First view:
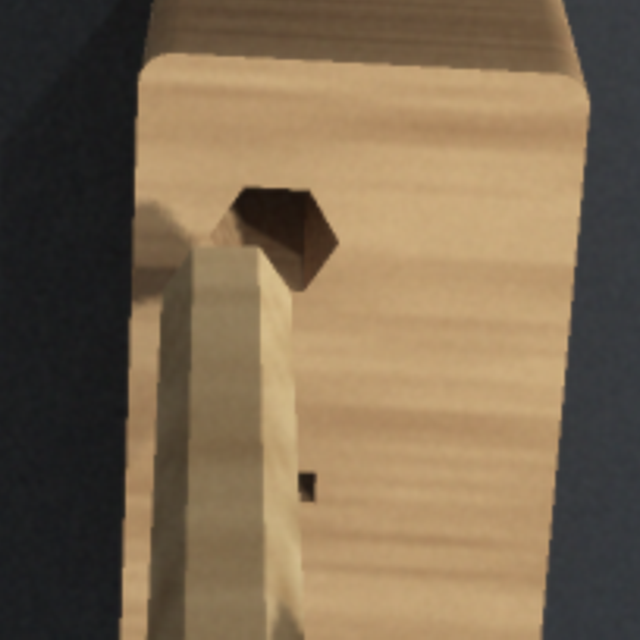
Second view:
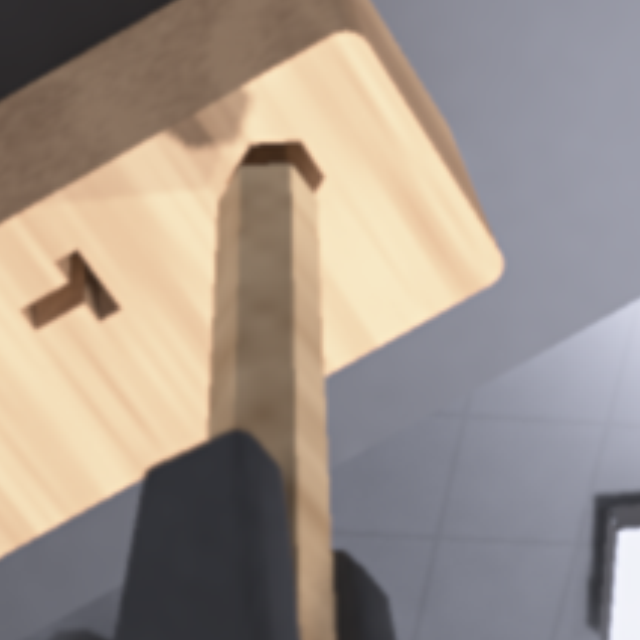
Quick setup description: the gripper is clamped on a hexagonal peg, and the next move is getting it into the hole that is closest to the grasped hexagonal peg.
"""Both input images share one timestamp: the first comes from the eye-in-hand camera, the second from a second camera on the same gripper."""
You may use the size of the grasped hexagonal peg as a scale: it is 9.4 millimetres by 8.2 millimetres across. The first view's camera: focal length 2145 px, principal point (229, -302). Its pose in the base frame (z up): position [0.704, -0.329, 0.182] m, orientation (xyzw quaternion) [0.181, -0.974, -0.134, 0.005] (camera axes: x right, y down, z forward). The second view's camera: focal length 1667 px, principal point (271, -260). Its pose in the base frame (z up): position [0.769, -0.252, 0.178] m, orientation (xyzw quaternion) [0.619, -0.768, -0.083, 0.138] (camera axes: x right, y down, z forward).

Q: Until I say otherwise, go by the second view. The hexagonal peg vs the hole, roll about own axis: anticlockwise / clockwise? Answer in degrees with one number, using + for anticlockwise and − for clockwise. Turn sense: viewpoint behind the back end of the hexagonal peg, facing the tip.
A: 2
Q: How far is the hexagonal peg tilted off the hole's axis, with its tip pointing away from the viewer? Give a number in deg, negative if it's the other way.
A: -5
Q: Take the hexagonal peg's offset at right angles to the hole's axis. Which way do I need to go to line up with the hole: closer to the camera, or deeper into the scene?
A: Deeper into the scene.
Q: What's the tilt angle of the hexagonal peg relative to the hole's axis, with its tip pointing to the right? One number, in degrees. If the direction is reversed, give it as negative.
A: 7
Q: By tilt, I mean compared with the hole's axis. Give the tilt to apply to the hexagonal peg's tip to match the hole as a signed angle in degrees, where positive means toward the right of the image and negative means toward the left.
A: -7°
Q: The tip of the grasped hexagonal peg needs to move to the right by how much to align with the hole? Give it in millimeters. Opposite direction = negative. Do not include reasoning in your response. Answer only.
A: 1.1
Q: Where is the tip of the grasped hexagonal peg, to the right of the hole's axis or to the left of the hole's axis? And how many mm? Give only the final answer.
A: Left, 1.1 mm
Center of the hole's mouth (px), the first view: (274, 239)
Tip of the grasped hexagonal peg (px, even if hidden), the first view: (226, 287)
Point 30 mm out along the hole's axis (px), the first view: (265, 480)
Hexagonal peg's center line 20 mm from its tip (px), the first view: (225, 491)
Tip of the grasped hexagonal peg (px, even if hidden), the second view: (267, 197)
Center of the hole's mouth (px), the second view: (275, 180)
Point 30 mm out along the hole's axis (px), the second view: (316, 381)
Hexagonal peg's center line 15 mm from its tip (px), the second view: (267, 312)
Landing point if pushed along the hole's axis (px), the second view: (259, 154)
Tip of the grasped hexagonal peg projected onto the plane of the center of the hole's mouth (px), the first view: (230, 235)
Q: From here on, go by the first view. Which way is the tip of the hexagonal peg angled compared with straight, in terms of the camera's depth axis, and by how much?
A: Toward the camera, 9°
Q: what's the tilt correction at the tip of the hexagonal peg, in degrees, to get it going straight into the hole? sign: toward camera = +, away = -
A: -9°
